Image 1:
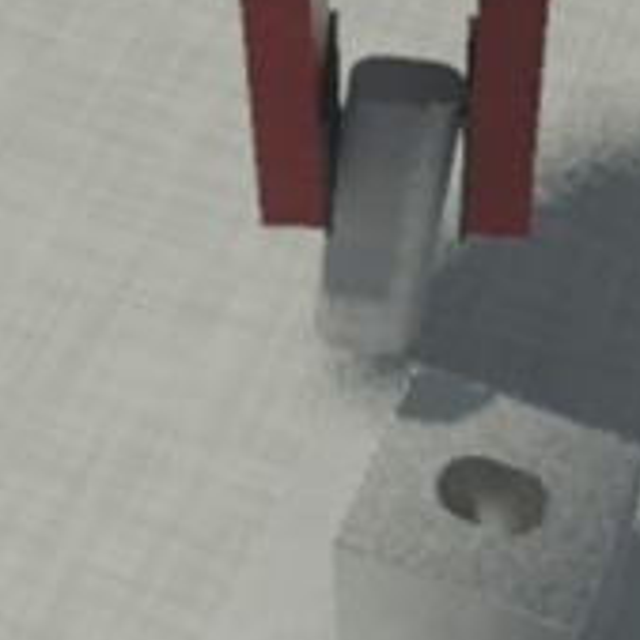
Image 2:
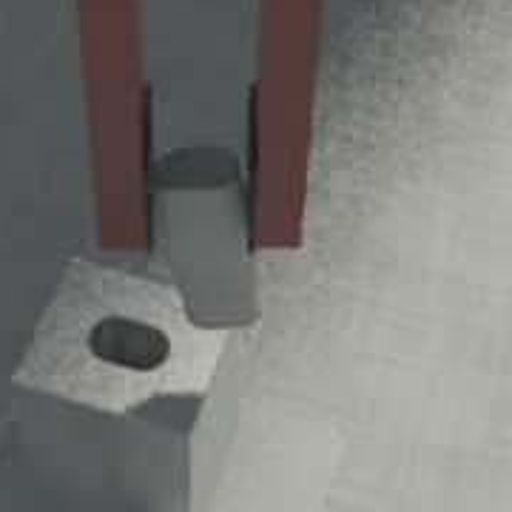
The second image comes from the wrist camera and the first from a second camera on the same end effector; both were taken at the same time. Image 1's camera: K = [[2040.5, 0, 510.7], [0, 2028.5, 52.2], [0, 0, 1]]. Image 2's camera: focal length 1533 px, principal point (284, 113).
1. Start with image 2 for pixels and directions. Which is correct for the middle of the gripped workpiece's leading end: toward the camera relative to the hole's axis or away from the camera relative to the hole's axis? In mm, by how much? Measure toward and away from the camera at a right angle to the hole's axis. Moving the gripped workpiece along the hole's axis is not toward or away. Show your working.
Image 2: bottom at (224, 309), hole at (128, 343)
Image 1: bottom at (365, 327), hole at (493, 493)
Let g be the gap along the axis, d the offset away from image 2's camera, and s the offset to the right in image 2
s ≈ 12.9 mm
In image 2 it looks 3.2 mm out along the axis: 0.51 g + 0.86 d - 0.05 s = 3.2
In image 1 it looks 14.5 mm out along the axis: 0.45 g - 0.89 d - 0.07 s = 14.5
Solving: g = 19.8 mm, d = -7.3 mm
=> Toward, 7.3 mm
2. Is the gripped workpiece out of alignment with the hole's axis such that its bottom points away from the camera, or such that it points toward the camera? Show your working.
Bottom at (224, 309)
30 mm back along its center line: (198, 190)
If it were straight, that would be at (227, 168)
The difference has a component of 19.4 px toward the camera
At about 7.16 px/mm, that's 19.4 / 7.16 = 2.7 mm
Its back end leans asin(2.7 / 30) = 5° that way, so its bottom points away from the camera
=> Away
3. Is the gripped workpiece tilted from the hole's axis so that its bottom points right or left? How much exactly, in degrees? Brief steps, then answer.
Bottom at (224, 309)
30 mm back along its center line: (198, 190)
If it were straight, that would be at (227, 168)
The difference has a component of 30.2 px left
At about 8.9 px/mm, that's 30.2 / 8.9 = 3.4 mm
Its back end leans asin(3.4 / 30) = 7° that way, so its bottom points right
=> Right, 7°
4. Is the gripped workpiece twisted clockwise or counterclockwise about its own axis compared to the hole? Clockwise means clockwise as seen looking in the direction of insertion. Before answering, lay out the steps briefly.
Across its bottom, its midline runs from (185, 311) to (263, 307)
Matched to the hole, that would run from (187, 299) to (261, 319)
So it's rolled about 20° counterclockwise
=> Counterclockwise
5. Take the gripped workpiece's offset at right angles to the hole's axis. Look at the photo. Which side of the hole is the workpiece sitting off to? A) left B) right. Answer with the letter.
B
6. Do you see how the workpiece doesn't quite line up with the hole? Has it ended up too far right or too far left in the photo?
It's ended up too far right.
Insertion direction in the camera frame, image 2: [-0.04, 0.63, 0.78]
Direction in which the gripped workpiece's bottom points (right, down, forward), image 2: [0.06, 0.55, 0.83]
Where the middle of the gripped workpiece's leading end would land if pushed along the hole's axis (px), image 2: (222, 385)
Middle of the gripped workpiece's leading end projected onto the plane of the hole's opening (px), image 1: (368, 428)
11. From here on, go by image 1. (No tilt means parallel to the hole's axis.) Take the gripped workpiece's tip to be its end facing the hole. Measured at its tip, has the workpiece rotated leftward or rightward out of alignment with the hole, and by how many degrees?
Leftward, 6°
